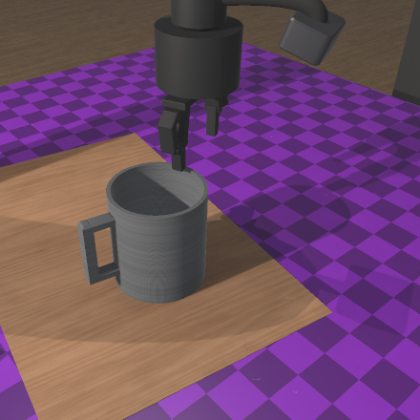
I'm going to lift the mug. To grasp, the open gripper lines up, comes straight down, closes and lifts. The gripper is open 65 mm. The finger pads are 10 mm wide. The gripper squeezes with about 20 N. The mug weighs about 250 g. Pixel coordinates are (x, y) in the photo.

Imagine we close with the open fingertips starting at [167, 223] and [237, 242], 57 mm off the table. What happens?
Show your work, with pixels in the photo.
Way in: clear.
The fingers overlap it by 37 mm from their tips.
Width at the pads: 5 mm
Once gripped, the pads press on it head-on.
Weight: about 250 g
Center of mass: [153, 240], 45 mm horizontally from the middle of where it's gripped
The pads can hold that.
Answer: It's held firmly, and lifts cleanly.
